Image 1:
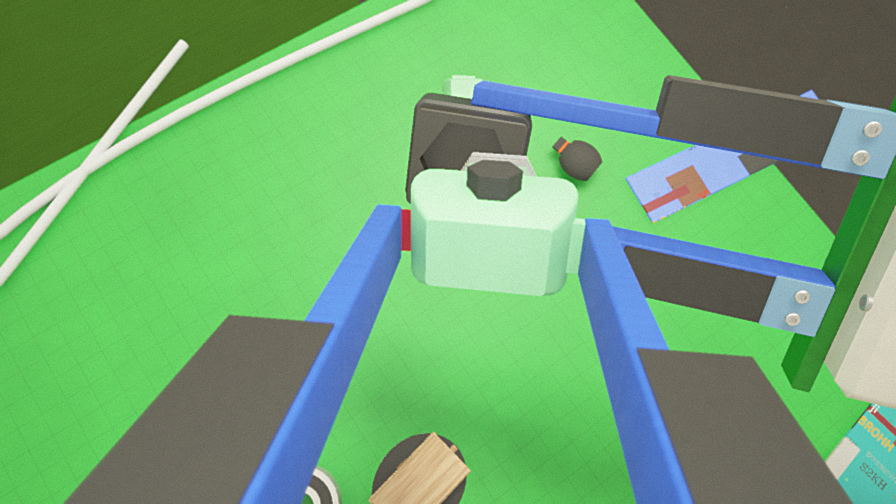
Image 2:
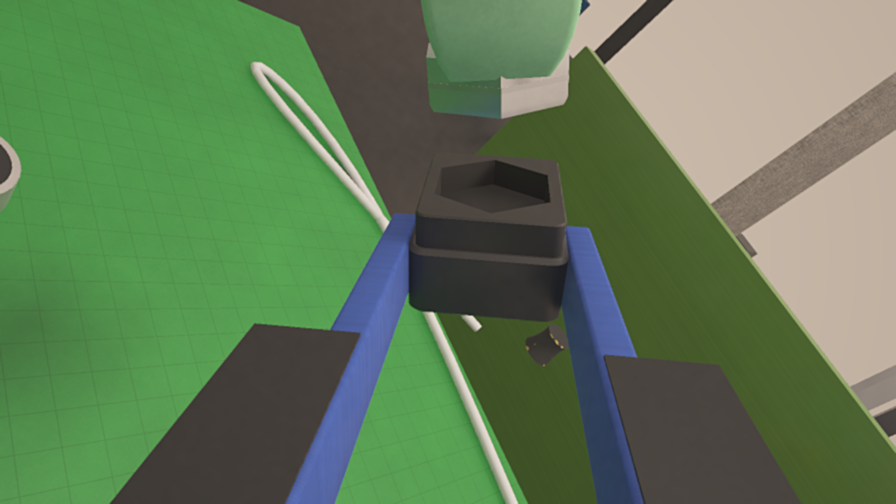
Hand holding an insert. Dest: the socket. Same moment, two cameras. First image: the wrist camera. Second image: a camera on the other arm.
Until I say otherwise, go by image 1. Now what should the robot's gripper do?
Tilt the insert's rear end 2 degrees to the right and 5 degrees toward the viewer, pivoting on its leading end. Turn it 6 degrees clockwise, as seen from its rear end. Shift the insert 10.5 mm to the left and 1.0 mm toward the viewer. Then push it straight in.
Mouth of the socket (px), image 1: [465, 165]
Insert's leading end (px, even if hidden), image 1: [497, 195]
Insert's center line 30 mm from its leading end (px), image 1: [488, 244]
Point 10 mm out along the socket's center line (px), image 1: [463, 174]
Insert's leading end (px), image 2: [495, 98]
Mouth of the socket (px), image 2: [493, 184]
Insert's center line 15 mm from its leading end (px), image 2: [494, 15]
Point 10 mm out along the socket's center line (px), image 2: [496, 142]
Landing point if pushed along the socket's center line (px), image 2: [487, 204]
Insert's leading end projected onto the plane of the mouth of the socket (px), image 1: [498, 173]

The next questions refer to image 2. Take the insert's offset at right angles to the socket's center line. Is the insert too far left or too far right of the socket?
left
